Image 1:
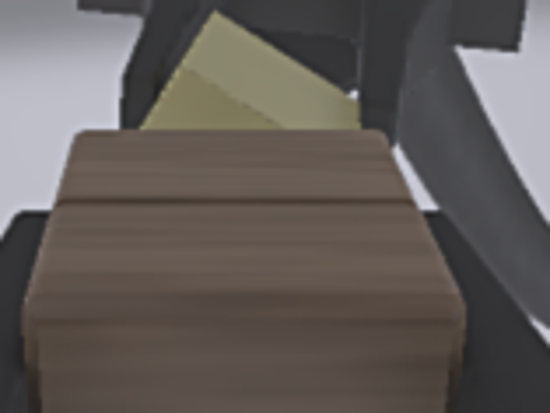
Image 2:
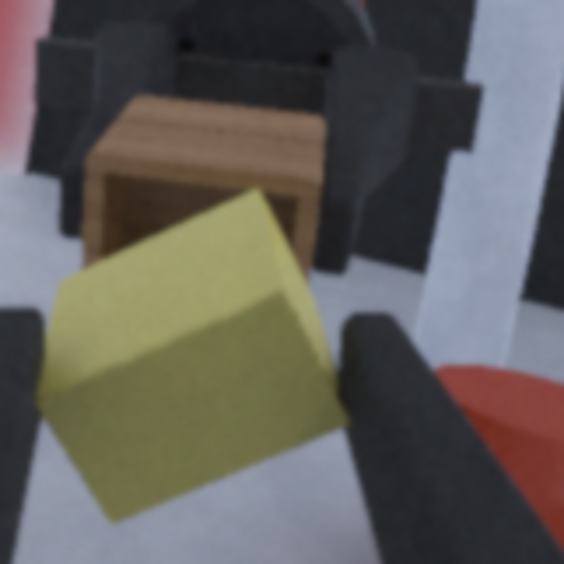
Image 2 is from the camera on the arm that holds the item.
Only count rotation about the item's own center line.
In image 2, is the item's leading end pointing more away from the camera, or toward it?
Away

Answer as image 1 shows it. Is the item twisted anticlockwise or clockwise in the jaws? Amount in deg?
Clockwise, 28 degrees

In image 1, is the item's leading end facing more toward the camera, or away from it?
Toward

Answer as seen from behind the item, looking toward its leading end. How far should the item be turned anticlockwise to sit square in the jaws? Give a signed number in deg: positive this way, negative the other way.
-28
